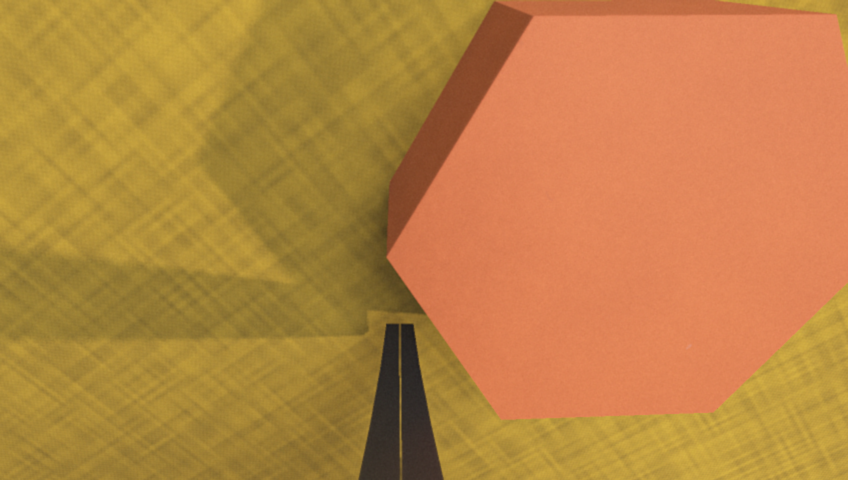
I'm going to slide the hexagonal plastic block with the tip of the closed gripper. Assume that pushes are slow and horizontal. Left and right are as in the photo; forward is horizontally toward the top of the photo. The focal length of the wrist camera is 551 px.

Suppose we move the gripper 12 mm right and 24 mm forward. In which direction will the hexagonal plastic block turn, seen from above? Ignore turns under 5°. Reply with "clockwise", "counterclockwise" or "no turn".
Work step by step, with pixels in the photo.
The push goes from (399, 340) to (462, 232).
In the photo, it goes mostly up.
The center of mass is at (605, 210). Projected to the push's height, it's at (592, 194).
The push's line passes left of the center of mass.
Pushing up, left of the center of mass, turns it clockwise.
Answer: clockwise
